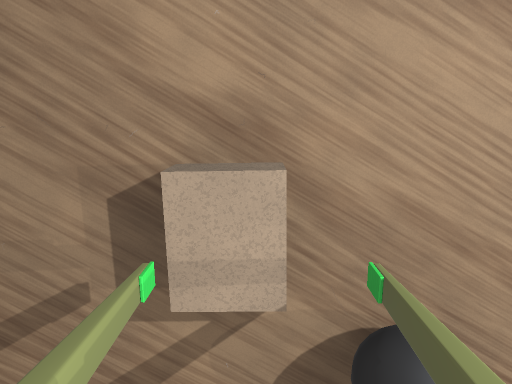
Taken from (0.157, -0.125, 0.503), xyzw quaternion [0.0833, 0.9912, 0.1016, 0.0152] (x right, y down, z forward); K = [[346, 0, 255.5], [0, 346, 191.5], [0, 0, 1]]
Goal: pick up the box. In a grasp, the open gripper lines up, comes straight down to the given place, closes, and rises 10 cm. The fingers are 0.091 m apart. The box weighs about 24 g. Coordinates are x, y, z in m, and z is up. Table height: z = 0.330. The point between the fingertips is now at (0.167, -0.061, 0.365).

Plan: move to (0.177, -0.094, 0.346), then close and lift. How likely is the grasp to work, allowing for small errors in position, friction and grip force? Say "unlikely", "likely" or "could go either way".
likely
